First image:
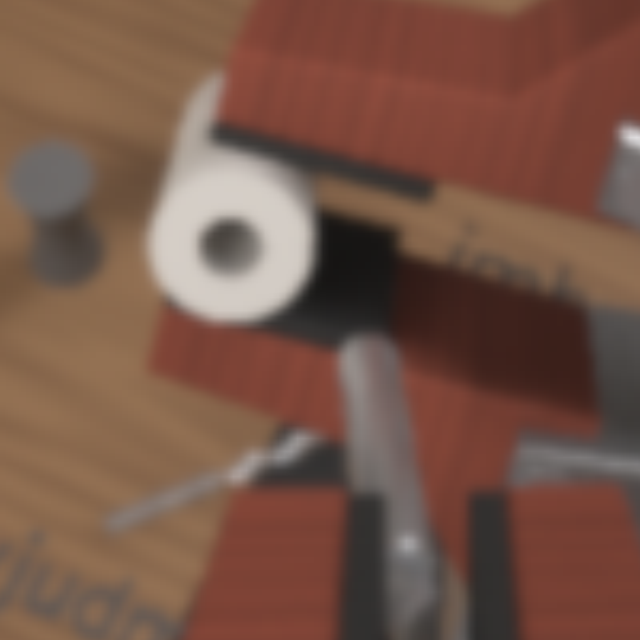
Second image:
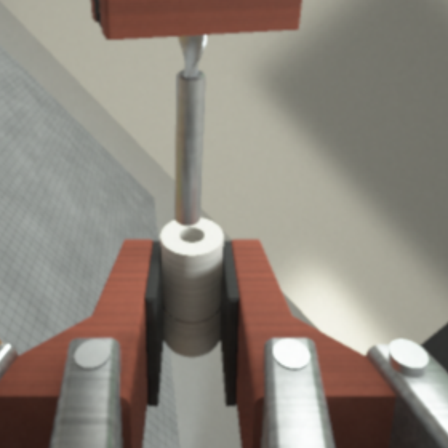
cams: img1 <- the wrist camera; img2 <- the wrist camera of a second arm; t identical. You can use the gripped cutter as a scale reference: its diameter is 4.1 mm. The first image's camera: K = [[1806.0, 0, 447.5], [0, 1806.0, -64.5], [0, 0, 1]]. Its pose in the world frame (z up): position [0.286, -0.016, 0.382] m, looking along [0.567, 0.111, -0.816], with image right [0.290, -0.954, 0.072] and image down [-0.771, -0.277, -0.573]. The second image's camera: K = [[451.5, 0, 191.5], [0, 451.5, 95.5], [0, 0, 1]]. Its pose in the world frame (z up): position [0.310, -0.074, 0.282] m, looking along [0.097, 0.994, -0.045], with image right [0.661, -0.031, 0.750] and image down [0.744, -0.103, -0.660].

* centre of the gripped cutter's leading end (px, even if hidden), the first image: (368, 359)
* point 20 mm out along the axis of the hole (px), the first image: (204, 385)
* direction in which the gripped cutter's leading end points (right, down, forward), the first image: [-0.11, -0.25, 0.96]
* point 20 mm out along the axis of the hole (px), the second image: (192, 136)
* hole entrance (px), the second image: (192, 234)

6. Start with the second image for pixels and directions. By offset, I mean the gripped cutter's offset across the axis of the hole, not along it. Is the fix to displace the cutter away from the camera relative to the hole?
Yes
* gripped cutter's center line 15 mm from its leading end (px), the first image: (385, 479)
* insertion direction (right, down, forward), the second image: [0.00, 0.95, 0.31]

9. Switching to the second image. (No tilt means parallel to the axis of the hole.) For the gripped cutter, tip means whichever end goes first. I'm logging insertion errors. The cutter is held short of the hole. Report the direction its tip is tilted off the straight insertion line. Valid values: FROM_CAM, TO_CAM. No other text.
FROM_CAM

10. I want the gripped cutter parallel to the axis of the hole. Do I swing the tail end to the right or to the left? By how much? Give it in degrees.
1° left
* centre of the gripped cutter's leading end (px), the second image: (187, 219)
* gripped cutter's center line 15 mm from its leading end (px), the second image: (189, 135)
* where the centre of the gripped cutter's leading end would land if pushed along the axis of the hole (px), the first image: (369, 291)
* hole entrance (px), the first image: (230, 247)
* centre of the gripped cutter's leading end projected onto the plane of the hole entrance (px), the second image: (187, 273)

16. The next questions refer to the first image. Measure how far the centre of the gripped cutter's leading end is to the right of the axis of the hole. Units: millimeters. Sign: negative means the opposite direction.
+10

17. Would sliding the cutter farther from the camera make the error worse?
Yes

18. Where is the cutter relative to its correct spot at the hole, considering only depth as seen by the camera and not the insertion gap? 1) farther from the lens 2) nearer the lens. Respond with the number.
1
